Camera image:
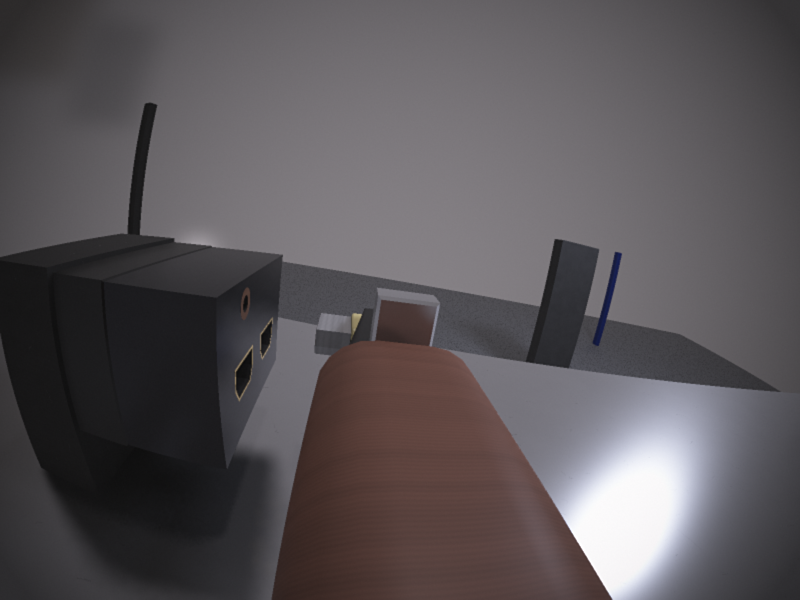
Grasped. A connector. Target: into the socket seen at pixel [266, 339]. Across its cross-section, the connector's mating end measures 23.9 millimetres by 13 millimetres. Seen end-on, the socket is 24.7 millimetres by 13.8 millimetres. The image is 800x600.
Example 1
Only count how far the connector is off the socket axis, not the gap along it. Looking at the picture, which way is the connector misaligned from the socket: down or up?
Up

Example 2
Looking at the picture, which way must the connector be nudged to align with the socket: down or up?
Down

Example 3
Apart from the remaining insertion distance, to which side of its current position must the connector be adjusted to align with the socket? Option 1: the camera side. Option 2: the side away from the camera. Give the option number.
2

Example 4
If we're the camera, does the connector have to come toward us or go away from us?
away from us

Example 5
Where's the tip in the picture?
(317,333)

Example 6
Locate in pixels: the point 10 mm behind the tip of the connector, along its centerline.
(338,336)

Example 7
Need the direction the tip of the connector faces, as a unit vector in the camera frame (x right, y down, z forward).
[-0.98, -0.13, -0.17]

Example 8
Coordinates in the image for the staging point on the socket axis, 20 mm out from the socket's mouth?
(304,343)

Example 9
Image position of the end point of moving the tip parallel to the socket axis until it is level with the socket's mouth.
(260,326)

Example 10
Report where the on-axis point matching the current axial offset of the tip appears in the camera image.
(317,345)
